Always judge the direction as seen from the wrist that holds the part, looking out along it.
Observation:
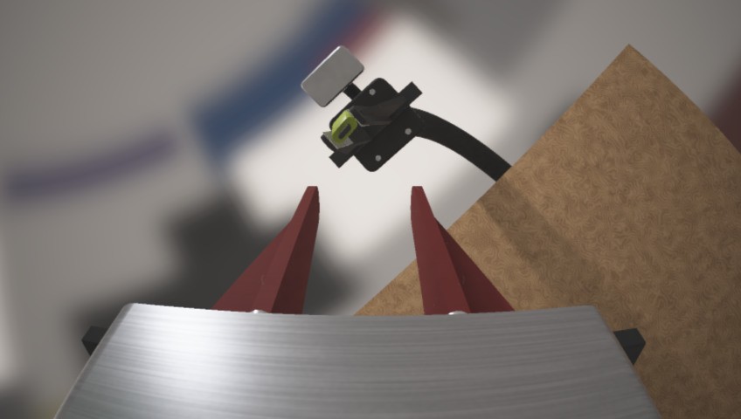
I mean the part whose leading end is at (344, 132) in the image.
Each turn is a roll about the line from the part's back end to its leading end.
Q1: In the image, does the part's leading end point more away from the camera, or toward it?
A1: Toward

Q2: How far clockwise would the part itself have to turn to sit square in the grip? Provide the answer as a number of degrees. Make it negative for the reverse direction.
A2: -5
